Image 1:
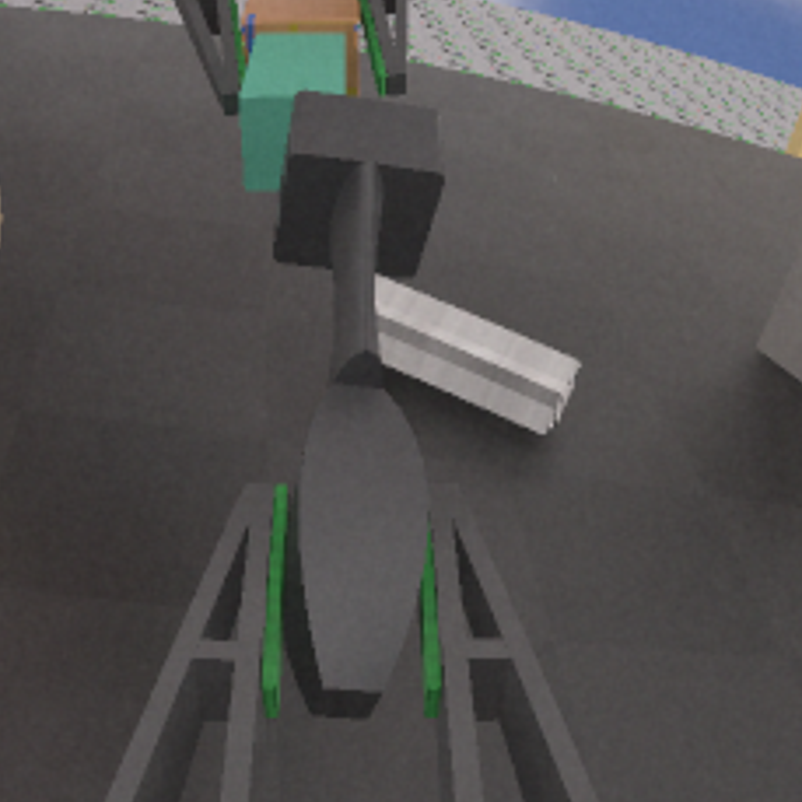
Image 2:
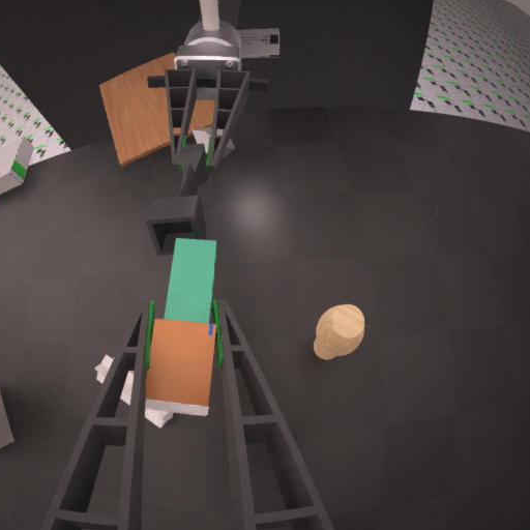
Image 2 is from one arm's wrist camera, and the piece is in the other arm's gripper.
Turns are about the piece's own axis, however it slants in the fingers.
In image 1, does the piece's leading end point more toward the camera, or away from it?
away
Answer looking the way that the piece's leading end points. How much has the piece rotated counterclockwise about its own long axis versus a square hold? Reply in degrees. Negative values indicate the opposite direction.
-9.8
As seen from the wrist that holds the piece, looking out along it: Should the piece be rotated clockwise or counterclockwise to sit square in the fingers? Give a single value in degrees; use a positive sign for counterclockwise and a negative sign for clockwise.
9.8
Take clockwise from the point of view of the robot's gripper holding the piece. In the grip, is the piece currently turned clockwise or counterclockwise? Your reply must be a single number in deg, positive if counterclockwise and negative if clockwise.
-9.8
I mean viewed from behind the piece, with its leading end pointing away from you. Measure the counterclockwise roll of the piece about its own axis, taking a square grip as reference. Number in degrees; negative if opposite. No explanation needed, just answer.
-9.8
